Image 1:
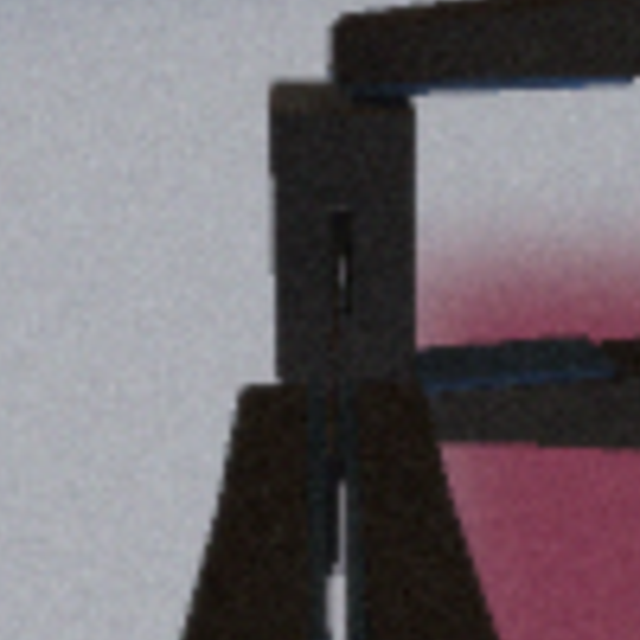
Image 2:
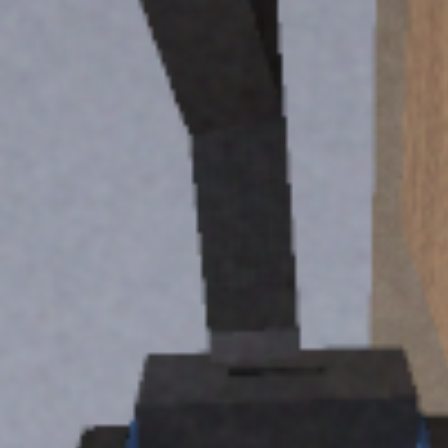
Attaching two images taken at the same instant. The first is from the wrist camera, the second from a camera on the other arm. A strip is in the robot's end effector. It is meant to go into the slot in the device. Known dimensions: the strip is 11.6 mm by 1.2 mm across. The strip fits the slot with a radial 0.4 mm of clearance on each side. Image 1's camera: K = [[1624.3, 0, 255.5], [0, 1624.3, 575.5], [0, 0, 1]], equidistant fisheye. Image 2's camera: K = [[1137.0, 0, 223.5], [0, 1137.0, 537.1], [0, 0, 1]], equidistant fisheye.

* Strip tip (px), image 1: [339, 290]
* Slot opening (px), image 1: [340, 261]
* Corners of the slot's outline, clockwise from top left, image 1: [330, 208], [348, 208], [350, 313], [332, 313]
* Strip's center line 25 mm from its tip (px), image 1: [336, 386]
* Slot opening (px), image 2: [277, 370]
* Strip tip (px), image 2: [255, 358]
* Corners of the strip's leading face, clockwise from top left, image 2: [210, 360], [300, 354], [300, 357], [210, 363]
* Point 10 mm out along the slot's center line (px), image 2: [275, 297]
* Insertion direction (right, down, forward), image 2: [0.05, 0.85, 0.53]
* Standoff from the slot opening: 1.7 mm
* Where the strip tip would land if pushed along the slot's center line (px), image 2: [256, 370]
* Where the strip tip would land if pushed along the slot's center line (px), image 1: [339, 285]

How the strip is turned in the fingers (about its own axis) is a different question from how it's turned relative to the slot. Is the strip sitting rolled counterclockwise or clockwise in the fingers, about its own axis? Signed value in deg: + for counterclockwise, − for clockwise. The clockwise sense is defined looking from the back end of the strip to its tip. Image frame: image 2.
0

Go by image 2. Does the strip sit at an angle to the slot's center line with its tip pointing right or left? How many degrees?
2 degrees right

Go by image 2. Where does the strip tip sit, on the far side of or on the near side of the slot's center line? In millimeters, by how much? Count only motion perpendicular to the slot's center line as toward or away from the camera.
0.2 mm to the far side

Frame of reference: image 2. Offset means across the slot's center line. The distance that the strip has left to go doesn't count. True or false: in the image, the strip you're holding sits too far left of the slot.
True

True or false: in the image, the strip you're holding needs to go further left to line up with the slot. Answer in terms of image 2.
False
